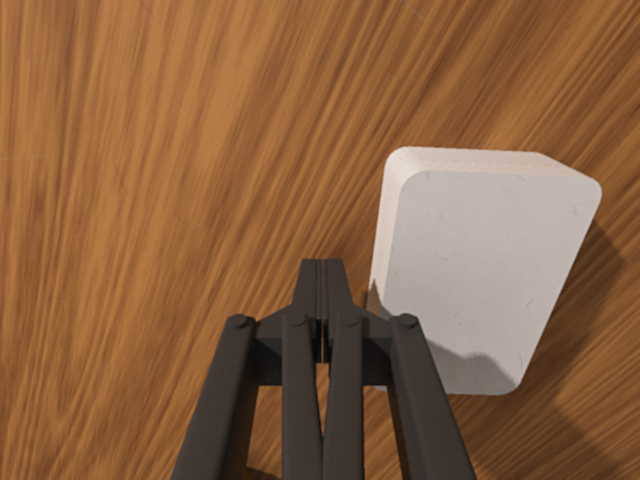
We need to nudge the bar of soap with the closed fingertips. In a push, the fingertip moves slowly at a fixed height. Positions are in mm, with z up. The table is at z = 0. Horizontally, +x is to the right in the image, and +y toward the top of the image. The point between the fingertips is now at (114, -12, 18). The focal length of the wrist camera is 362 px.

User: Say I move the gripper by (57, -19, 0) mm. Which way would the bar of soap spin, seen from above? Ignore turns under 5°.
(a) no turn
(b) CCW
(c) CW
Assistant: b
